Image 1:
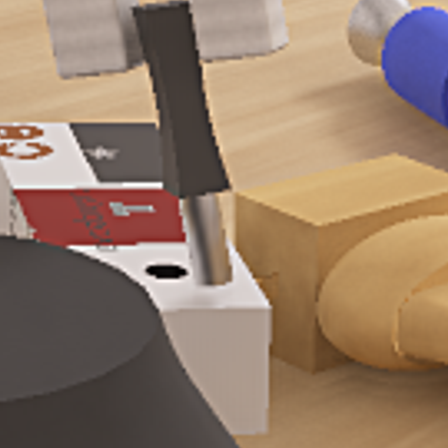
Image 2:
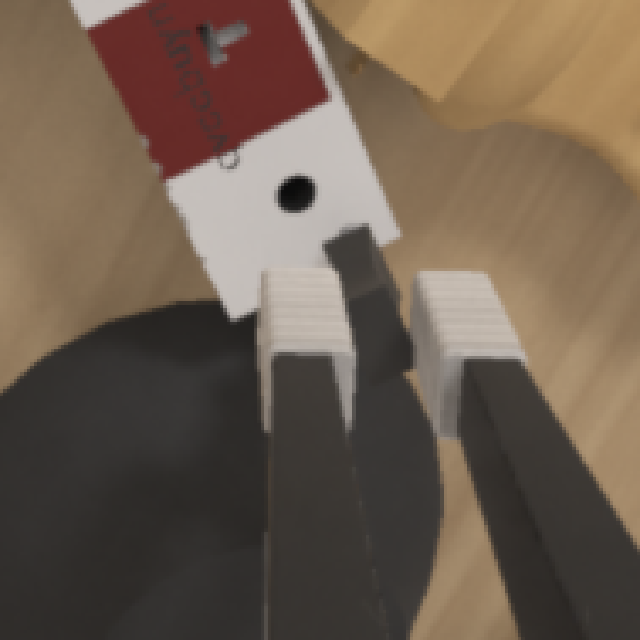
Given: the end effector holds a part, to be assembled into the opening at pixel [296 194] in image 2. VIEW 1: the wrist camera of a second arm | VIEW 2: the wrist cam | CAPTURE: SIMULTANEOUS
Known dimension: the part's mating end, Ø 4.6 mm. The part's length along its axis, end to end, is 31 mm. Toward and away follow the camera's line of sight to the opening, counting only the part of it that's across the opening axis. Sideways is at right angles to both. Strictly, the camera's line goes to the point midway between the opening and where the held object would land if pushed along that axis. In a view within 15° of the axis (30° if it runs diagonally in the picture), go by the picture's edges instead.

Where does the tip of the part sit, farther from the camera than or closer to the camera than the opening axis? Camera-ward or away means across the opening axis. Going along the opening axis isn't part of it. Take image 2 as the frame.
Farther
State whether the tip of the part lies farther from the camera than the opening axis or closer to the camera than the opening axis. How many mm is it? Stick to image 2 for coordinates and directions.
Farther, 9 mm
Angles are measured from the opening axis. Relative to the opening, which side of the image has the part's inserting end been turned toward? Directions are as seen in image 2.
Right
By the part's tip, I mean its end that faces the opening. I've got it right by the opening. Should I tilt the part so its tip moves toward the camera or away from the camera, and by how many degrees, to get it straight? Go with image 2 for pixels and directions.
Tip toward the camera, 13°
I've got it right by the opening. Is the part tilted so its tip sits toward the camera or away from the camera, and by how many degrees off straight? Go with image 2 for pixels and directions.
Tip away from the camera, 13°
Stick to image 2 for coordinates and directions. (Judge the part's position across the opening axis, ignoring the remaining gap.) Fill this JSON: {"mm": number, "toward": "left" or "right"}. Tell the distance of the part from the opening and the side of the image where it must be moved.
{"mm": 3, "toward": "left"}
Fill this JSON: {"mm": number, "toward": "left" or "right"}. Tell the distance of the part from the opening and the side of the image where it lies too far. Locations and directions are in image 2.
{"mm": 3, "toward": "right"}
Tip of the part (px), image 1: (214, 283)
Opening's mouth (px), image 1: (166, 271)
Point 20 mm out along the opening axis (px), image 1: (165, 105)
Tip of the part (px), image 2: (353, 240)
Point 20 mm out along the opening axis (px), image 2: (344, 267)
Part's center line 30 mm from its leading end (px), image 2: (377, 331)
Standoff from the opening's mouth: 2 mm
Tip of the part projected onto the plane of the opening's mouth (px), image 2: (349, 234)
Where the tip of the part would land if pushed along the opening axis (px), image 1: (214, 296)
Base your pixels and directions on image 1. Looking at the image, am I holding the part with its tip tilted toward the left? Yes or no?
No
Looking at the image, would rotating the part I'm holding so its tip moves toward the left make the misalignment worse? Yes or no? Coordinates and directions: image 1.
No
